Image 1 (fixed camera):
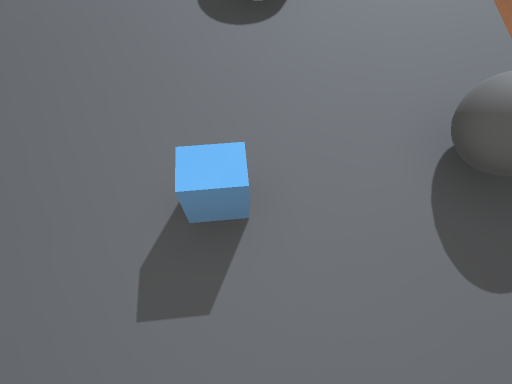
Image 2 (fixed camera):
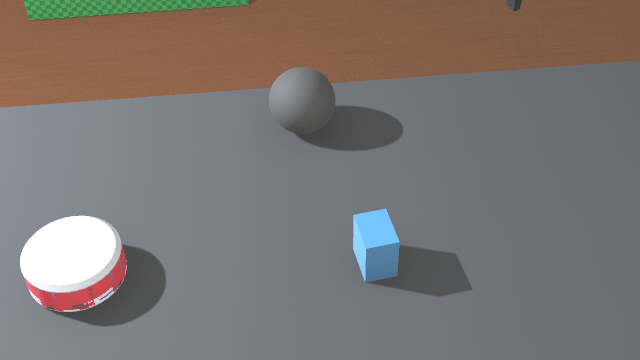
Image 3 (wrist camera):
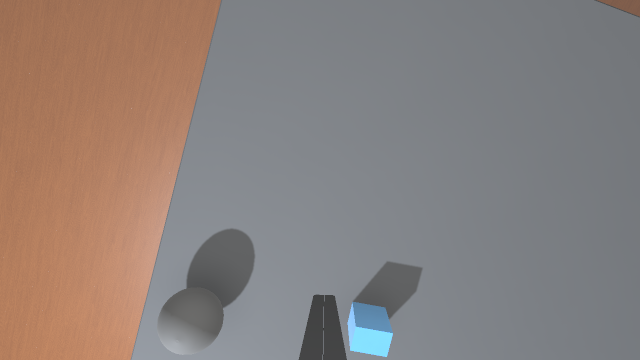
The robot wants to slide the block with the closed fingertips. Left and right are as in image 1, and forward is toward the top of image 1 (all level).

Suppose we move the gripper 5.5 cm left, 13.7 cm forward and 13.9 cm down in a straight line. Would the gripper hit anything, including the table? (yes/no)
no
